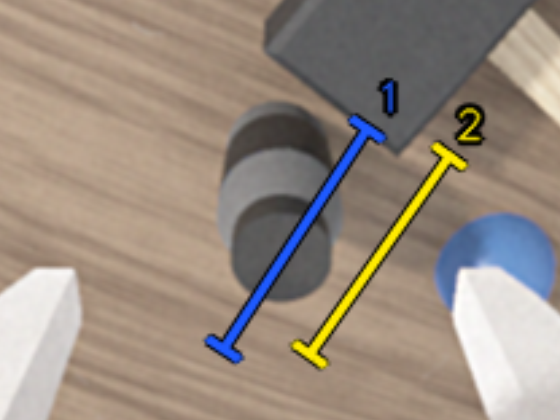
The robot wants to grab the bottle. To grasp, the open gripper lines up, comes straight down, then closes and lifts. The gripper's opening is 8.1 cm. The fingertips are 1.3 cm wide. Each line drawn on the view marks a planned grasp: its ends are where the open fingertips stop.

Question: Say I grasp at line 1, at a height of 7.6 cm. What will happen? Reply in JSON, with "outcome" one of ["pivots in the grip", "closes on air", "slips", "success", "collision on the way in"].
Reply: {"outcome": "success"}
